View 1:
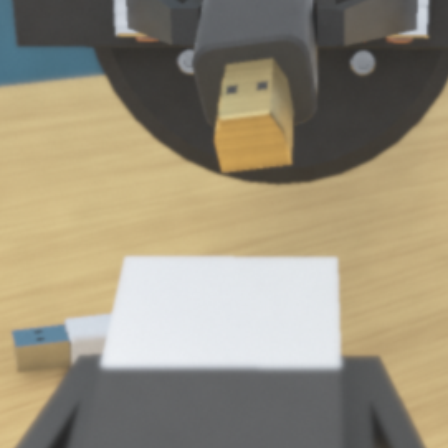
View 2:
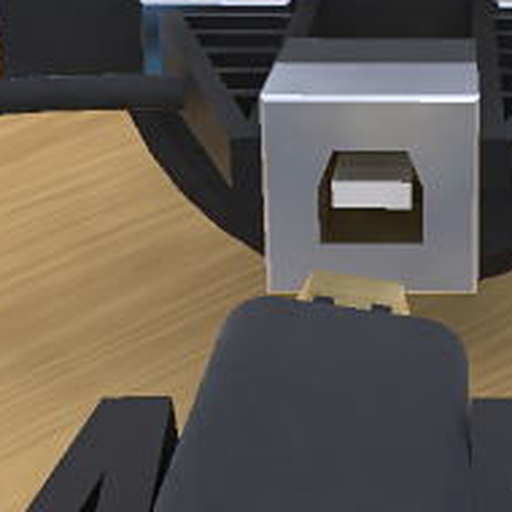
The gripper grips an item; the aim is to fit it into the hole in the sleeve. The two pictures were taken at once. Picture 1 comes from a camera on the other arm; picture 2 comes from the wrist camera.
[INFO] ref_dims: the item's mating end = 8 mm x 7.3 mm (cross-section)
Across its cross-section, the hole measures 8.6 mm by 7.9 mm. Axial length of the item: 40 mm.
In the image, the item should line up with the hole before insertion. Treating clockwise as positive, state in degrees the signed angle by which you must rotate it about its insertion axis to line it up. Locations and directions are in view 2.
-9°
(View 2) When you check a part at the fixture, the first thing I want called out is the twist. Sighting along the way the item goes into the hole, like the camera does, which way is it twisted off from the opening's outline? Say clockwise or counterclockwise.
clockwise
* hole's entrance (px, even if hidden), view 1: (236, 327)
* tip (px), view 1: (250, 142)
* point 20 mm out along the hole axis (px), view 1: (247, 194)
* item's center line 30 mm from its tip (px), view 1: (261, 18)
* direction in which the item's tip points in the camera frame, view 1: [0.00, 0.67, -0.74]
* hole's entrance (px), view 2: (370, 198)
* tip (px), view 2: (350, 328)
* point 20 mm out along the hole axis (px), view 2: (357, 278)
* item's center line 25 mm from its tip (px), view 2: (319, 508)
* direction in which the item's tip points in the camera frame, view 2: [-0.02, -0.34, 0.94]
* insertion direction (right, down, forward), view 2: [-0.02, -0.34, 0.94]
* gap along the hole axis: 30 mm
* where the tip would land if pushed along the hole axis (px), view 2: (371, 197)
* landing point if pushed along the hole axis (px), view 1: (235, 326)
